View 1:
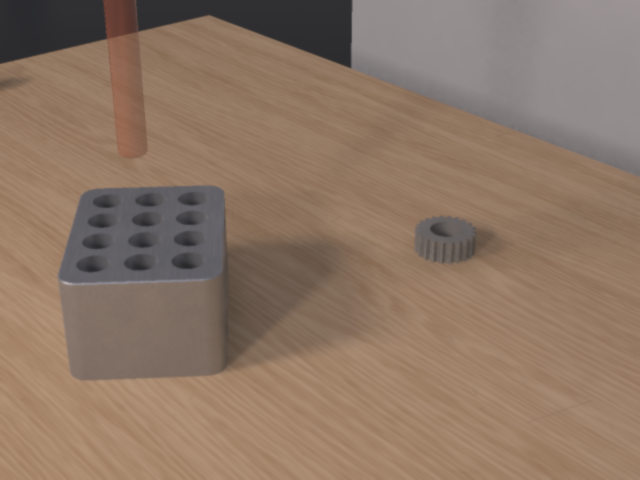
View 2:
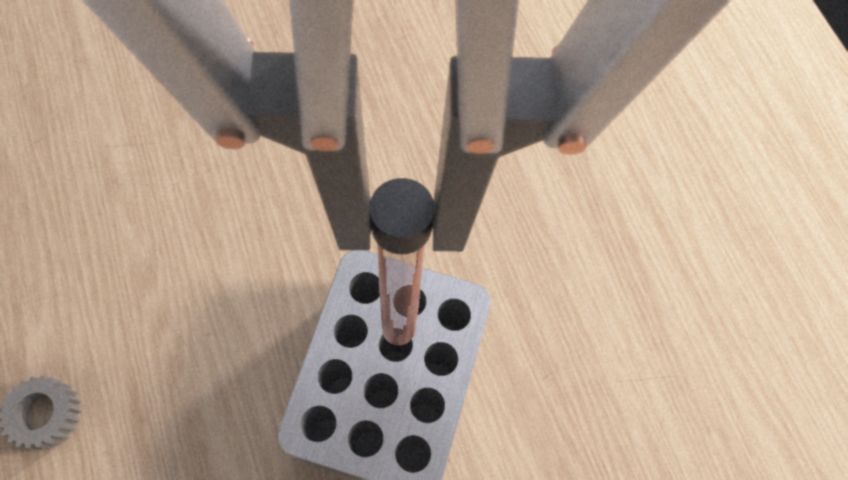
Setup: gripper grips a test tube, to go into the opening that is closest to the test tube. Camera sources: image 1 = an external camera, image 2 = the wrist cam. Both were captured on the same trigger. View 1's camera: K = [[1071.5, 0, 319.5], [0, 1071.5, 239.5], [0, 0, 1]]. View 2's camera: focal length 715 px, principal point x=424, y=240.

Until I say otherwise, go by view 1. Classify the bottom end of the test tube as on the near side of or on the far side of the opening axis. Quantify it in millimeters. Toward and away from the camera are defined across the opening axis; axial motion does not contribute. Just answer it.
Far side, 2.9 mm
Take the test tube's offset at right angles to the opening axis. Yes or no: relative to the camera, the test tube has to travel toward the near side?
Yes
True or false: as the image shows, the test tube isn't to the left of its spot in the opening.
False
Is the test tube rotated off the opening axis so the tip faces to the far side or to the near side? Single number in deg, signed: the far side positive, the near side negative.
1
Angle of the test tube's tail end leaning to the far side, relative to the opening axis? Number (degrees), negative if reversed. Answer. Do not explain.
-1
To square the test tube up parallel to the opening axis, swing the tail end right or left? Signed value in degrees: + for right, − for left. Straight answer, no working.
0
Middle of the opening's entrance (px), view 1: x=144, y=239
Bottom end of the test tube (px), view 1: x=133, y=152
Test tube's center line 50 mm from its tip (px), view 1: x=123, y=42
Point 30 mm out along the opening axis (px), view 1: x=139, y=179
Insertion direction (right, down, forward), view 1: [0.00, 0.88, 0.48]
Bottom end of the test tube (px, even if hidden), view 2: x=398, y=328
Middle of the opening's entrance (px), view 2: x=395, y=344
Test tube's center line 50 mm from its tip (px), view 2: x=399, y=286
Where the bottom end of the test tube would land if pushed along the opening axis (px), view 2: x=398, y=352
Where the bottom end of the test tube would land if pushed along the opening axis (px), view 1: x=140, y=237
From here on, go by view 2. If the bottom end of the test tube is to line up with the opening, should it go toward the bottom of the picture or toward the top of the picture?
Up
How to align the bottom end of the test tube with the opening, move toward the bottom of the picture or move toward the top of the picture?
Up
